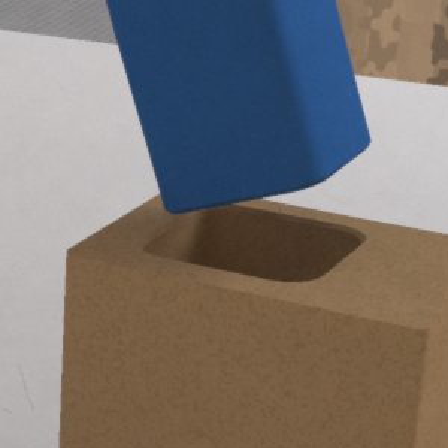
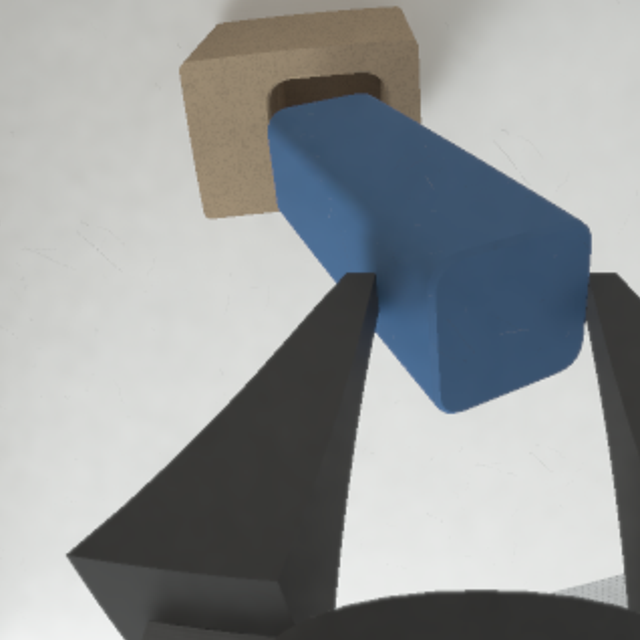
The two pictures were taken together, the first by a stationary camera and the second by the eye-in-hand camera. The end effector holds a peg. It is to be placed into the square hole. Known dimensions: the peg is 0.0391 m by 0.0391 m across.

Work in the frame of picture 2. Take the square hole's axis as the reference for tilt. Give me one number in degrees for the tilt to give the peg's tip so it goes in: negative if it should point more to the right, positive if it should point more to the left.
-20°
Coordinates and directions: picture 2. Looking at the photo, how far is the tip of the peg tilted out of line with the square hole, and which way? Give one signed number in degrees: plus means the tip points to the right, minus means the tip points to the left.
-20°
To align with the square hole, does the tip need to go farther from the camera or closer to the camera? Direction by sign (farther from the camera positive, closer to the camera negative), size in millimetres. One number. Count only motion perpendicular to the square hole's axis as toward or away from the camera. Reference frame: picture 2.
-3.6
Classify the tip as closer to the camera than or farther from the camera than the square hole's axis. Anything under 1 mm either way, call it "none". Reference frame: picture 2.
farther
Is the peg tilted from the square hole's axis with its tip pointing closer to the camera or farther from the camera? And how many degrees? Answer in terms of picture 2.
farther, 4°
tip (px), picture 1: (269, 179)
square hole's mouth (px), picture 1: (253, 240)
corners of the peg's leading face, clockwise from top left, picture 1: (162, 217), (229, 172), (375, 143), (315, 188)
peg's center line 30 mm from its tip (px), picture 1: (234, 47)
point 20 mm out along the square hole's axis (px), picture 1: (260, 153)
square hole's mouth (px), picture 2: (330, 132)
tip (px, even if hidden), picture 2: (327, 155)
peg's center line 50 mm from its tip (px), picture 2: (388, 209)
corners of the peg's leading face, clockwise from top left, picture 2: (267, 114), (373, 93), (380, 193), (282, 218)
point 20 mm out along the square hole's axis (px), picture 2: (329, 152)
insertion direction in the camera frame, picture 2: [-0.18, -0.53, 0.83]
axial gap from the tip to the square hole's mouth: 13.4 mm
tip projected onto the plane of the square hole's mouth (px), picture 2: (327, 142)
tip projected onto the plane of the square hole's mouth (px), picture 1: (265, 237)
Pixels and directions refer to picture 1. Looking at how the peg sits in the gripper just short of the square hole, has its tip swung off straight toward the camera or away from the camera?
Its tip has swung 7° toward the camera.
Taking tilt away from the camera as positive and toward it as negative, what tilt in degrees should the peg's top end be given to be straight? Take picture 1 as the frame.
-7°
